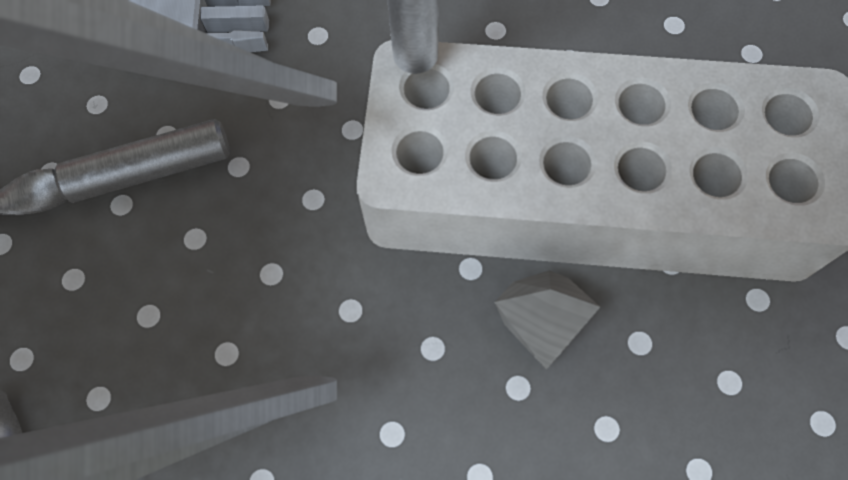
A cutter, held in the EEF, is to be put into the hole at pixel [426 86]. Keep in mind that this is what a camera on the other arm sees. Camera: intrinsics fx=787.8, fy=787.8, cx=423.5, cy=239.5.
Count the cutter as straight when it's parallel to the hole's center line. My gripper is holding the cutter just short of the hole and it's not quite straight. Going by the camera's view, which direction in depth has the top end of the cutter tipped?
Toward the camera

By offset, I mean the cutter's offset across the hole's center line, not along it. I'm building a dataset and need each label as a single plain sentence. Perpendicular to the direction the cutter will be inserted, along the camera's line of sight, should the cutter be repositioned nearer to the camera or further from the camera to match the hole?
It should be repositioned nearer to the camera.

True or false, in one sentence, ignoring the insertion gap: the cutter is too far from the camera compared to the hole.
True, it is too far from the camera.

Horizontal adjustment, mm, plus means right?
2.3 mm
